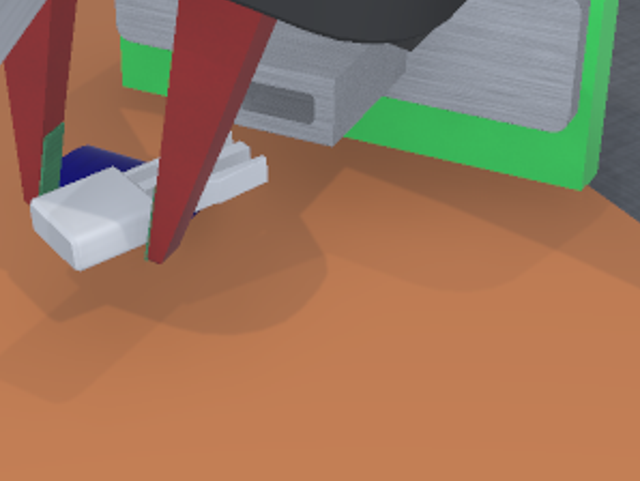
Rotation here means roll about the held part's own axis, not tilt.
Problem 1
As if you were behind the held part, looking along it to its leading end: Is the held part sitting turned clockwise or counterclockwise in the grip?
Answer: counterclockwise
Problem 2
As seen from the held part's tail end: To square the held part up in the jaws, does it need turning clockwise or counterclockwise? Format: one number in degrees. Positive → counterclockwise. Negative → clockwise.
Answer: -14
